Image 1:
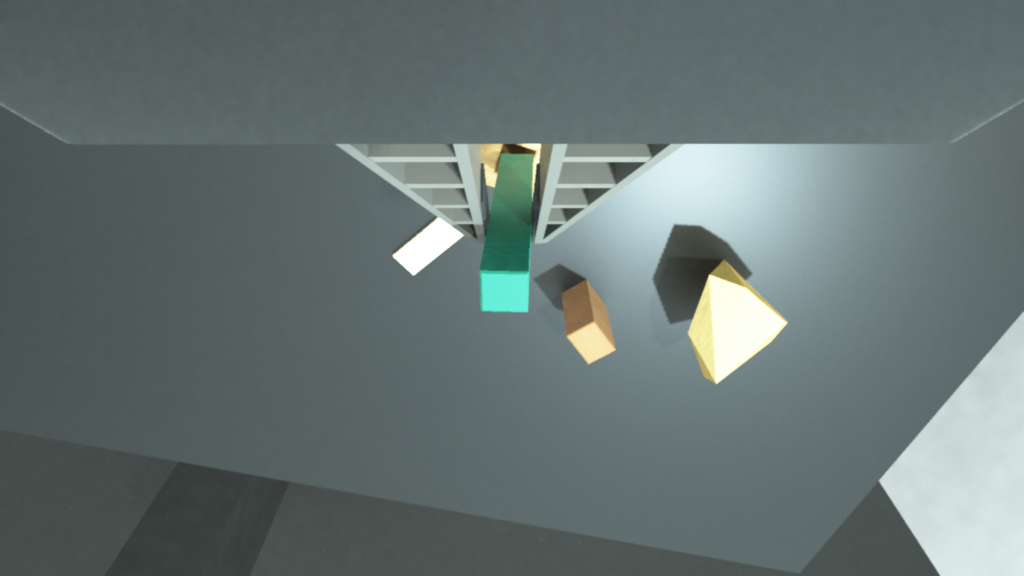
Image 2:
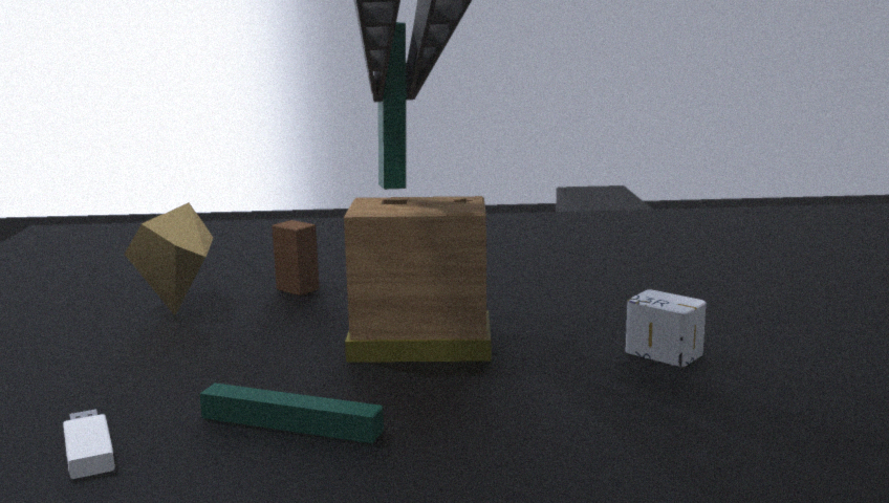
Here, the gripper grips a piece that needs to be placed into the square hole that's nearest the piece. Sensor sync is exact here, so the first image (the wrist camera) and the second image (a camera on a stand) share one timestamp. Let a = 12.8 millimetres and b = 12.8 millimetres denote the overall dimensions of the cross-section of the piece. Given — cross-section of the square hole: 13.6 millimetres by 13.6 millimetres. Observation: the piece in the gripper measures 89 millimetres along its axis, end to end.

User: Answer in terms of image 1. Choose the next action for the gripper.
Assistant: Roll the piece 18.0° clockwise, as seen from its rear end. Move the piece 1.0 mm left. Then push it straight in.

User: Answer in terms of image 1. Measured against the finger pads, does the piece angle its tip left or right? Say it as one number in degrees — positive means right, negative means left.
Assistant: 2.8
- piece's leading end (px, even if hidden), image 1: (517, 169)
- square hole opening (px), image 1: (515, 161)
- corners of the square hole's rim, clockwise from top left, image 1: (504, 140), (536, 151), (525, 181), (494, 171)
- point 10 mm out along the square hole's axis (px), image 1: (514, 170)
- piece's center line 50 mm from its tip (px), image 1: (511, 226)
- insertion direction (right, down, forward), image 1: [0.02, -0.52, 0.86]
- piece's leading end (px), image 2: (392, 187)
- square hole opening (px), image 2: (394, 201)
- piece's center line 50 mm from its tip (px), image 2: (391, 96)
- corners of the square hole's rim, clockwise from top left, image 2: (383, 199), (407, 199), (406, 204), (381, 204)
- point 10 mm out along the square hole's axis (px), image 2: (394, 184)
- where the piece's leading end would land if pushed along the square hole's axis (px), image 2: (392, 201)
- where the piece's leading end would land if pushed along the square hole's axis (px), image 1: (517, 162)
